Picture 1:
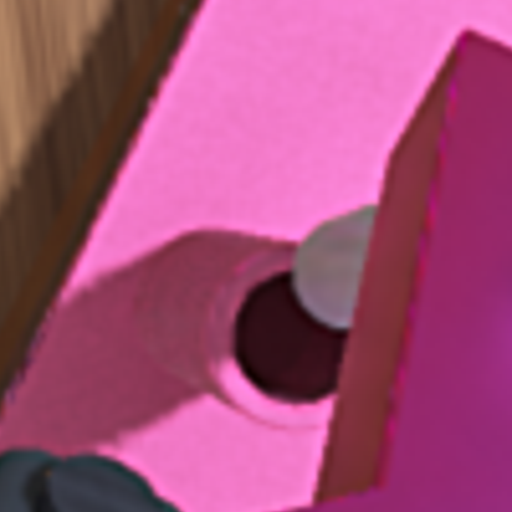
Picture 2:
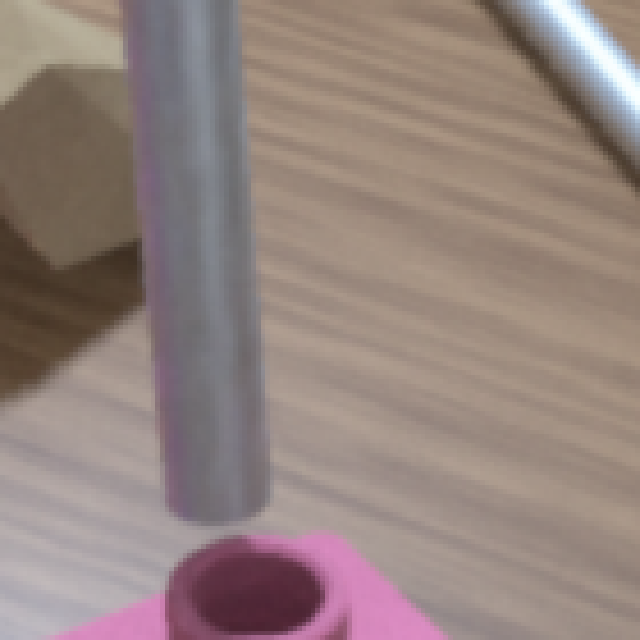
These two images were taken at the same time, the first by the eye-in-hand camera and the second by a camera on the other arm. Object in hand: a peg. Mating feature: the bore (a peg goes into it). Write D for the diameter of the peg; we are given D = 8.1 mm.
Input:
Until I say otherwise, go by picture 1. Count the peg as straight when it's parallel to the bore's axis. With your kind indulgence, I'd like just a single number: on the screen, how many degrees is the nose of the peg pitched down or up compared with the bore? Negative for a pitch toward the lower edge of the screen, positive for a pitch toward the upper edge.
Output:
-6°
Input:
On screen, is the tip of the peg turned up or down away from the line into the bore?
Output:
down
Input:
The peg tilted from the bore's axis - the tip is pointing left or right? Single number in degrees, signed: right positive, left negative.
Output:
-3
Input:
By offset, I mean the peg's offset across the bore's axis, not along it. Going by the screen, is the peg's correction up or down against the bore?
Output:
The correction is down on the screen.
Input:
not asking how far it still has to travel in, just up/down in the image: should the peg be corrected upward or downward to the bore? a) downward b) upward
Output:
a
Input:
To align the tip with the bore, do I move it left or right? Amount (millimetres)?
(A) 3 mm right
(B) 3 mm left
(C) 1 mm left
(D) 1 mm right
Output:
B
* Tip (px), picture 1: x=348, y=271
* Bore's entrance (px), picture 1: x=300, y=337
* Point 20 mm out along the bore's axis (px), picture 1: x=351, y=356
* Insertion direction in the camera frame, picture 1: [-0.26, 0.09, 0.96]
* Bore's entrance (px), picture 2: x=257, y=589
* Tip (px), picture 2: x=218, y=495
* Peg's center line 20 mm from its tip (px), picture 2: x=199, y=262
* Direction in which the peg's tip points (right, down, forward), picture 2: [0.11, 0.87, 0.49]
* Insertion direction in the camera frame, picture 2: [0.06, 0.81, 0.58]
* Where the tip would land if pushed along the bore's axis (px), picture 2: x=219, y=547
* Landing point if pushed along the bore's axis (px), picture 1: x=335, y=268
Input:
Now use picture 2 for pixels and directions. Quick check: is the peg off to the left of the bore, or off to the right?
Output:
It's off to the left.
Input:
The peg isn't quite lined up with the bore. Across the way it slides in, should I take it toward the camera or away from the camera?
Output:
toward
